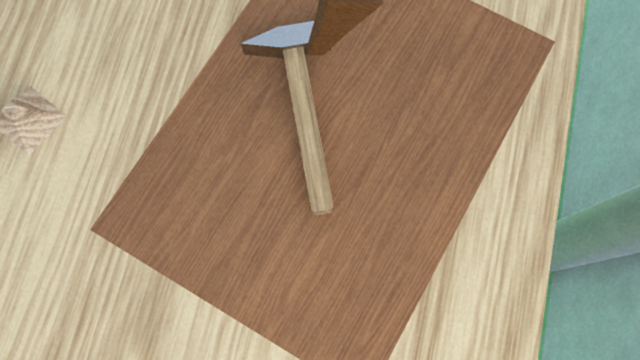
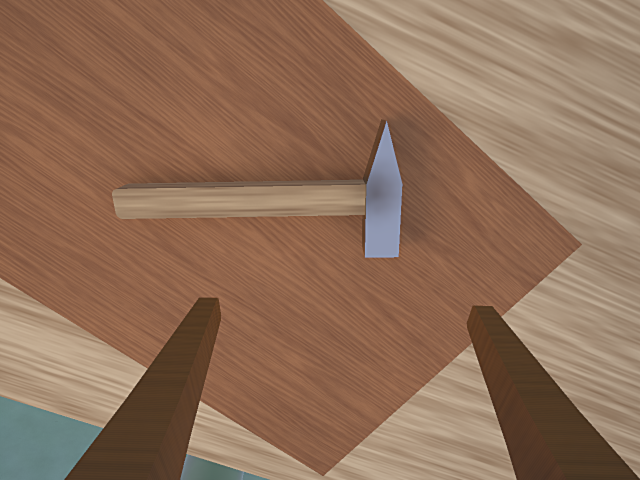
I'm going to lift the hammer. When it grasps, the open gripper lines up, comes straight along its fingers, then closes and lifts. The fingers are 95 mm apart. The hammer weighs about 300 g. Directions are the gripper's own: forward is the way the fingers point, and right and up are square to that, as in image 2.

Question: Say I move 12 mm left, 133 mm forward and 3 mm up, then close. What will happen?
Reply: A finger hits the hammer on the way in.

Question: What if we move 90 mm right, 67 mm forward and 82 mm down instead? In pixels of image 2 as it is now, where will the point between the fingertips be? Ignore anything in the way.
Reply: [472, 332]

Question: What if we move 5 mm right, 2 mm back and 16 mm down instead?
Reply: [354, 343]
